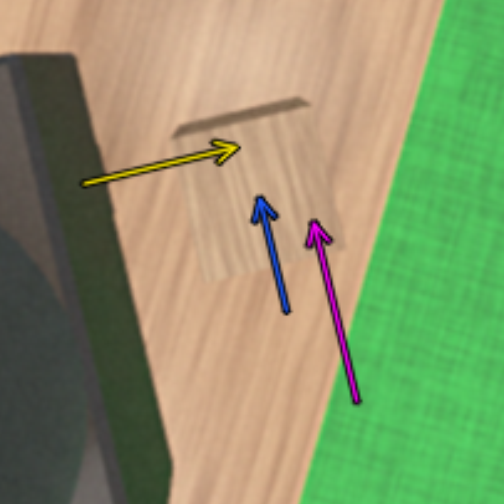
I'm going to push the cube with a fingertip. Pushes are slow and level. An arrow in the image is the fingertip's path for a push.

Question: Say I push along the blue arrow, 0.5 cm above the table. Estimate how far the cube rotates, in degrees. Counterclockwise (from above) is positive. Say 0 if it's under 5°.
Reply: 0
